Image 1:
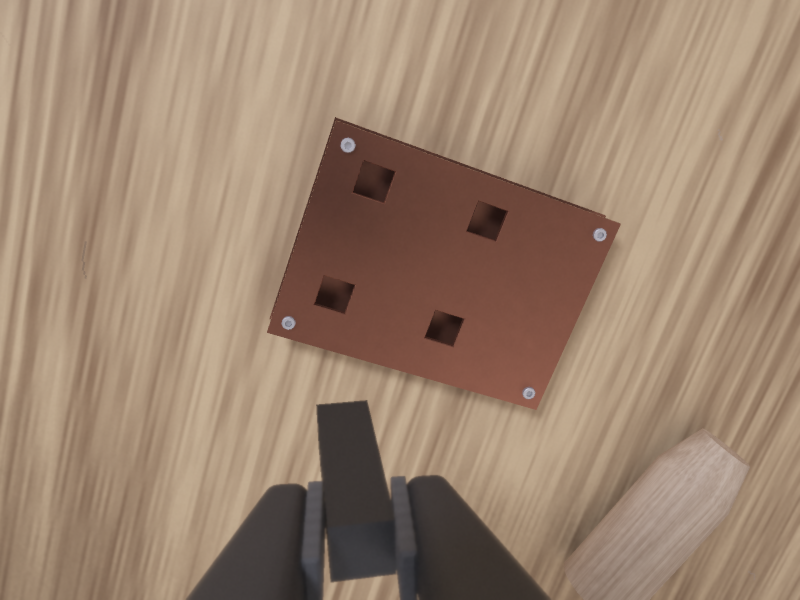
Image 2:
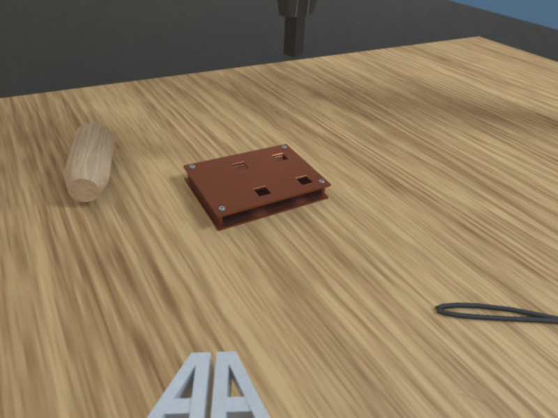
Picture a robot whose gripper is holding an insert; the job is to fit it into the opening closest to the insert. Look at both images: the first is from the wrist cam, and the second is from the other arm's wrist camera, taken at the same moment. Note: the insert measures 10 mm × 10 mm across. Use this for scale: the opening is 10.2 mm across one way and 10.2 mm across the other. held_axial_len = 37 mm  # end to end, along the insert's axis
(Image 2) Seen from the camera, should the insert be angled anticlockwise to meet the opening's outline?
No

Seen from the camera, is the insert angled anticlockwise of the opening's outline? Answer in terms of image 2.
Yes

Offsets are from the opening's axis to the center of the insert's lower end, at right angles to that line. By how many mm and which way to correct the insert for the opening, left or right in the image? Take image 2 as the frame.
1.8 mm left

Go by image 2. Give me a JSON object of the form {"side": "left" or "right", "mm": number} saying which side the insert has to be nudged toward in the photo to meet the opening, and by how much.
{"side": "left", "mm": 1.8}

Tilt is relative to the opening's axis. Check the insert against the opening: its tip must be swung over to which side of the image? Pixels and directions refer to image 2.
Left

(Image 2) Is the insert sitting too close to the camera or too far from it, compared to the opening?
Too close

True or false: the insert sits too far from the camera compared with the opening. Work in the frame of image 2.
False

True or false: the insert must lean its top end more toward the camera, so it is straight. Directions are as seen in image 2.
False

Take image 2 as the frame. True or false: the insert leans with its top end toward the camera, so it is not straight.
True
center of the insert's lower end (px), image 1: [342, 424]
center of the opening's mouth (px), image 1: [334, 295]
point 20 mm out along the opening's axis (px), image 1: [336, 317]
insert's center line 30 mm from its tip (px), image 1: [358, 521]
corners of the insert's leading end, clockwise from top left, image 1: [316, 404], [367, 400], [368, 444], [318, 448]
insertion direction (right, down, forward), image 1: [-0.12, -0.32, 0.94]
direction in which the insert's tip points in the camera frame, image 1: [-0.17, -0.33, 0.93]
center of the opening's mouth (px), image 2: [280, 157]
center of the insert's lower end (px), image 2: [293, 54]
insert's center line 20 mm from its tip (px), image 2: [294, 24]
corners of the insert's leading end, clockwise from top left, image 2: [283, 54], [292, 50], [302, 54], [294, 57]
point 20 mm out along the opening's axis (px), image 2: [282, 136]
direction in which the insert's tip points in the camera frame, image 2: [-0.03, 0.77, 0.64]
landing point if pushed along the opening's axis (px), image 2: [282, 158]
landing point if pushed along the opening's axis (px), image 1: [334, 288]

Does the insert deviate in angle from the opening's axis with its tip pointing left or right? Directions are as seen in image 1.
left

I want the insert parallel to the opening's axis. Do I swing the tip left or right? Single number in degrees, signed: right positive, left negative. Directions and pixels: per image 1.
3
